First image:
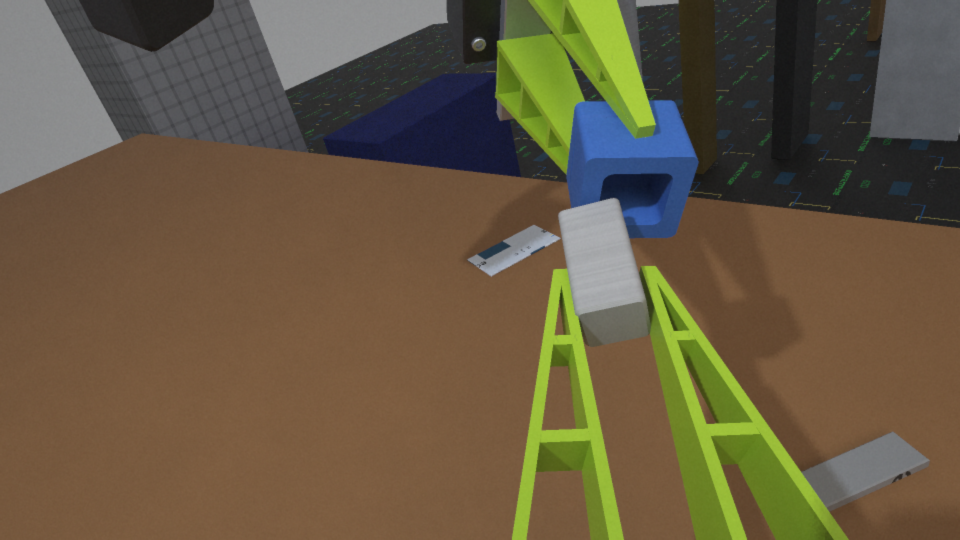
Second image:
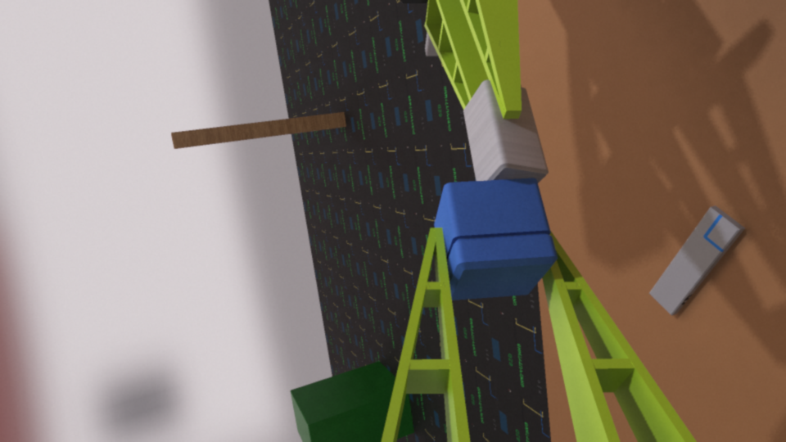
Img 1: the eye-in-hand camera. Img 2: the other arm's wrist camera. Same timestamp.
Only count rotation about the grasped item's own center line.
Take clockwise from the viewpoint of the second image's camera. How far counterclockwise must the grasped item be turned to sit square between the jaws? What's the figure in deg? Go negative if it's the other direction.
17
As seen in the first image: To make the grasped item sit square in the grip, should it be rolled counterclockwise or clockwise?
Clockwise
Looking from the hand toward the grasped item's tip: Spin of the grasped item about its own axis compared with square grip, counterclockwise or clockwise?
Counterclockwise
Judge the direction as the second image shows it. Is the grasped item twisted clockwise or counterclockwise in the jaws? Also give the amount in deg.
Clockwise, 17 degrees
